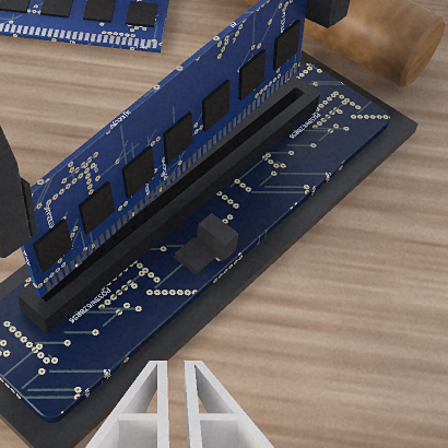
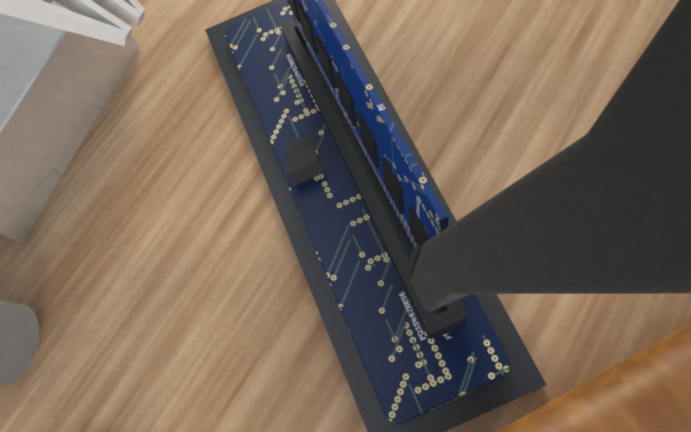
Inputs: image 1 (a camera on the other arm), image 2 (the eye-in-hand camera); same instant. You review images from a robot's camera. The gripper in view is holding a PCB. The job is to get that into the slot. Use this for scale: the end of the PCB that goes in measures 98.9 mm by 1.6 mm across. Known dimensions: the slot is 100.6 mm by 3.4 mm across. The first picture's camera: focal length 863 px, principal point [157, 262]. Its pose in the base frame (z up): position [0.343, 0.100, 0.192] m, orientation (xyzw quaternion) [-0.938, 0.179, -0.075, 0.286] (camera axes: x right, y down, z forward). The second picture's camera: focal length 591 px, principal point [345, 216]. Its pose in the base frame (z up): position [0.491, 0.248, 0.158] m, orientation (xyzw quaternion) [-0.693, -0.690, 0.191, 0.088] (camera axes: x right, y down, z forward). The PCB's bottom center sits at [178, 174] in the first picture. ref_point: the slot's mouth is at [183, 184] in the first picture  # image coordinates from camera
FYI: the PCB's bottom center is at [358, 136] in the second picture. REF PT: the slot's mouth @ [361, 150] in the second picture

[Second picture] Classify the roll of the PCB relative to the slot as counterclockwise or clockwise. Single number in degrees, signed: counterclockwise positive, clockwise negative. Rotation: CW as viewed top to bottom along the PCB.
0
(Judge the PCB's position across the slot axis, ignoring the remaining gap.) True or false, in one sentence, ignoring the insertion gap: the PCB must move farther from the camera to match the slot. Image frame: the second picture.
False, it must not move farther from the camera.
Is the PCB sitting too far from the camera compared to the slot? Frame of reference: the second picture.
Yes
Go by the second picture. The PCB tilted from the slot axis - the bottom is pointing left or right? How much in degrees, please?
2° left
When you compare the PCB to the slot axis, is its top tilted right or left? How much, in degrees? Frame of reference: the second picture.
2° right
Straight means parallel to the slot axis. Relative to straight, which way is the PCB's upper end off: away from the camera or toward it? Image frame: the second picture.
Its upper end is off away from the camera.
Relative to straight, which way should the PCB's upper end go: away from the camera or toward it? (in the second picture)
Its upper end should go toward the camera.
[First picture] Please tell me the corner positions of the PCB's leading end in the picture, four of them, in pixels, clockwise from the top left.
[44, 288], [289, 73], [293, 75], [49, 291]
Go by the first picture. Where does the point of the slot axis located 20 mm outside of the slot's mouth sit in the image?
[188, 132]
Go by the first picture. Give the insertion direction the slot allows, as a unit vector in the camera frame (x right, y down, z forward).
[-0.04, 0.56, 0.83]
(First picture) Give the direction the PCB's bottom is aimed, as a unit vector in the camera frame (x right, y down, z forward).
[0.06, 0.55, 0.84]
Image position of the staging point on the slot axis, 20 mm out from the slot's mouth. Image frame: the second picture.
[351, 111]
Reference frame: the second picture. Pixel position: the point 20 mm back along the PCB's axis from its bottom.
[350, 87]
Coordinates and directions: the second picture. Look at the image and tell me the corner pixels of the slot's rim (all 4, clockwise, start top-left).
[294, 29], [304, 25], [446, 306], [434, 312]
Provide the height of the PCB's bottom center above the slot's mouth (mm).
5
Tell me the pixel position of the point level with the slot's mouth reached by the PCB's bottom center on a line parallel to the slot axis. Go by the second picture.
[360, 145]
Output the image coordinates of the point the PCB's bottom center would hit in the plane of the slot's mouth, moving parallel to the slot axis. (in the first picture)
[177, 186]
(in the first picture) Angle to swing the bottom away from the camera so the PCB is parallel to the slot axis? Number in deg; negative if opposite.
-2
